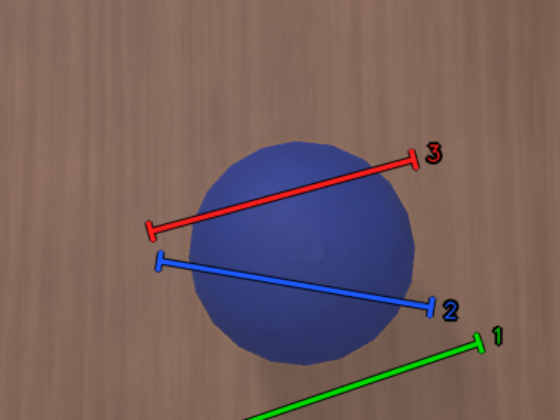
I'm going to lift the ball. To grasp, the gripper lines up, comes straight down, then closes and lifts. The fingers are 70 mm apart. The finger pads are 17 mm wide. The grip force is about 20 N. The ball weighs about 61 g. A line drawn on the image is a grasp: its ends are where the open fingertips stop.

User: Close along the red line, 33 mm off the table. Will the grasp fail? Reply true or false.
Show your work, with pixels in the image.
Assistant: Open fingertips: [150, 231] and [413, 159]
Way in: clear.
The fingers overlap it by 24 mm from their tips.
Width at the pads: 54 mm
Once gripped, the pads press on it about 20° from head-on.
Weight: about 61 g
Center of mass: [300, 252], 15 mm horizontally from the middle of where it's gripped
The pads can hold that.
Answer: false
